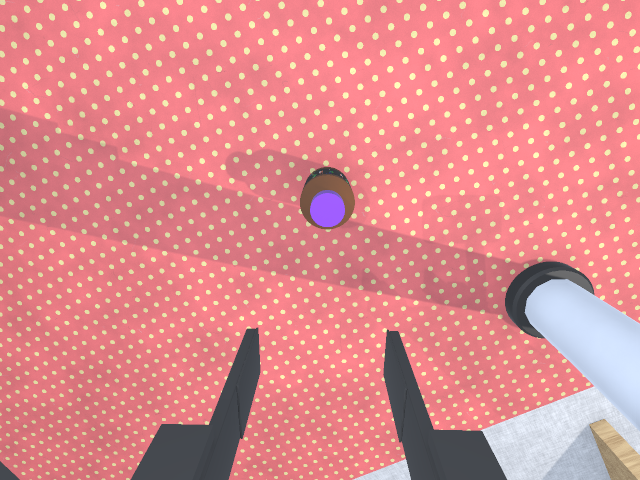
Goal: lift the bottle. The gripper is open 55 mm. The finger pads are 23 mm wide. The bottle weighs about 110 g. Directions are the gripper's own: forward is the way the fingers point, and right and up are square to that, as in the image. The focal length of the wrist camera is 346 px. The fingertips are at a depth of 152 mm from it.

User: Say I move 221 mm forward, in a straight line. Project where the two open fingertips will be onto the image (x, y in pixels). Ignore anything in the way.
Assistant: (297, 221) and (350, 222)

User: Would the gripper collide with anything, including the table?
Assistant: No
